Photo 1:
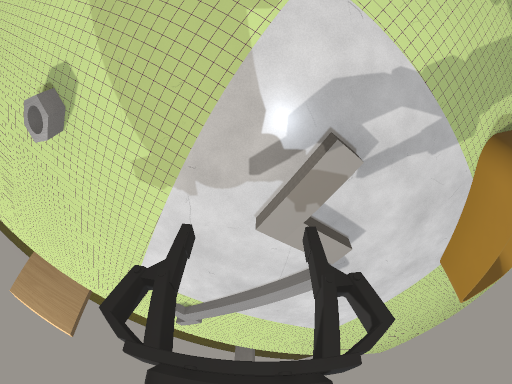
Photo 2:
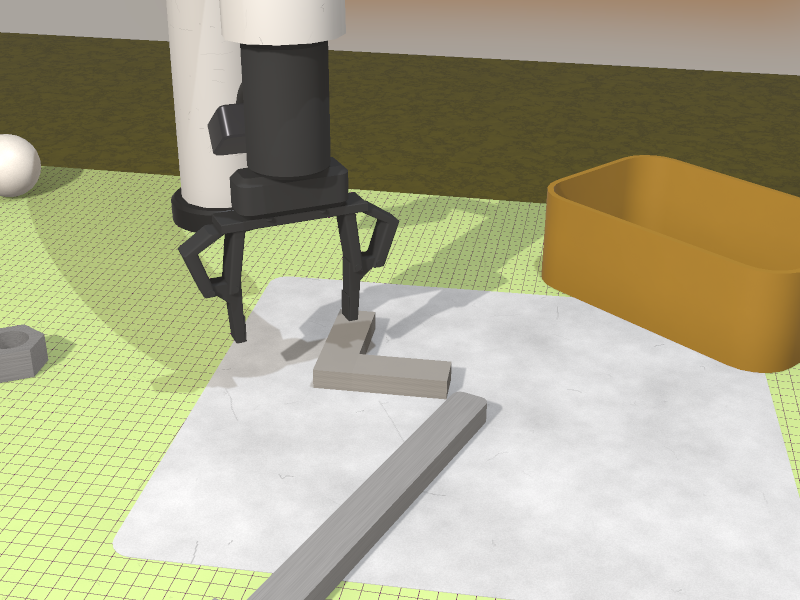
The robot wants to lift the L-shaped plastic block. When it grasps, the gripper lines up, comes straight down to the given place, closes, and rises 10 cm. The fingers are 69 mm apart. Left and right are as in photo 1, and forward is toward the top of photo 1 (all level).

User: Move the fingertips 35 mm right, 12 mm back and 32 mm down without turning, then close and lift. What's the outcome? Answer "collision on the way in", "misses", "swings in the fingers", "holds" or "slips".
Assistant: holds

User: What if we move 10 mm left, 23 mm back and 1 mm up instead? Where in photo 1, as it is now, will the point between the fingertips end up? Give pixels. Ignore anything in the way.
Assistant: (234, 256)

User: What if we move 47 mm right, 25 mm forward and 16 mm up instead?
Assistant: (340, 220)

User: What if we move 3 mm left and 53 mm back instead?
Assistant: (246, 278)

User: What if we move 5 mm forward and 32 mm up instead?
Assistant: (244, 272)
